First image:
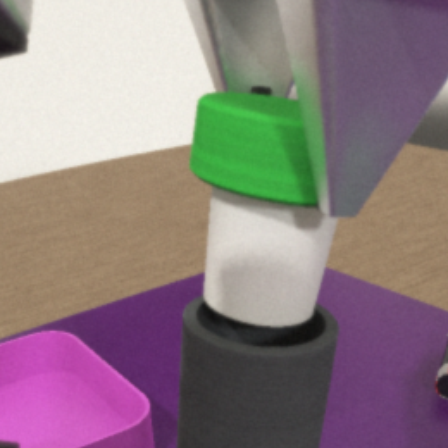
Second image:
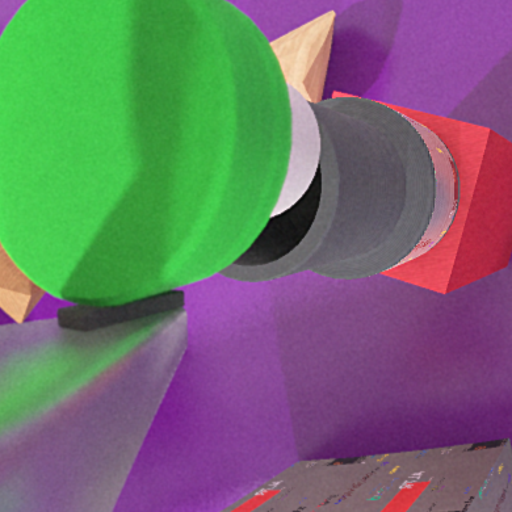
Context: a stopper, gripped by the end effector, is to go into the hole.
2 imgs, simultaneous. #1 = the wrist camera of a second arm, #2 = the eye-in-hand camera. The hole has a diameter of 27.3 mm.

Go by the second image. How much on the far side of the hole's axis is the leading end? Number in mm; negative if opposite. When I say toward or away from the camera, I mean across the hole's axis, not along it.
-0.8
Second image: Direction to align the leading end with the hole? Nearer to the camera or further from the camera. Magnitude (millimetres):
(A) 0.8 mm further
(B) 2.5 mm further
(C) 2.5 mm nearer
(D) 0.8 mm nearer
A
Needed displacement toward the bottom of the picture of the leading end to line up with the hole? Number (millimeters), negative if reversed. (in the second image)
6.2
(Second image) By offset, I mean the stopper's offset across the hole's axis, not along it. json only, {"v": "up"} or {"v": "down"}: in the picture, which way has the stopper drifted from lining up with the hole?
{"v": "up"}
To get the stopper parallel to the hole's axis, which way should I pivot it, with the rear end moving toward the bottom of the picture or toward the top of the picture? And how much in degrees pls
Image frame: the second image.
1° up
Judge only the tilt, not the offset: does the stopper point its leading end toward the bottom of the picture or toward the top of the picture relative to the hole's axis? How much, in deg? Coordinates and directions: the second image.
1° up
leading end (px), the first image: (258, 301)
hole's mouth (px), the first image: (261, 317)
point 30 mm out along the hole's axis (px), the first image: (275, 176)
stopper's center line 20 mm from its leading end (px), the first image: (273, 212)
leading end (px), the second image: (251, 146)
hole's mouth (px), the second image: (246, 183)
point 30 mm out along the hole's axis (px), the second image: (126, 179)
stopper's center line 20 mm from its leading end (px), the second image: (186, 139)
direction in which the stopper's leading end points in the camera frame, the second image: [0.25, -0.03, 0.97]
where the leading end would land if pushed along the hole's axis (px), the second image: (253, 146)
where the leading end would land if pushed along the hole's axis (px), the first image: (258, 304)
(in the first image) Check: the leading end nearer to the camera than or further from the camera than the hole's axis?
further
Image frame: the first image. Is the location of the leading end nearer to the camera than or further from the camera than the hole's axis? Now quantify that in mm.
6.2 mm further
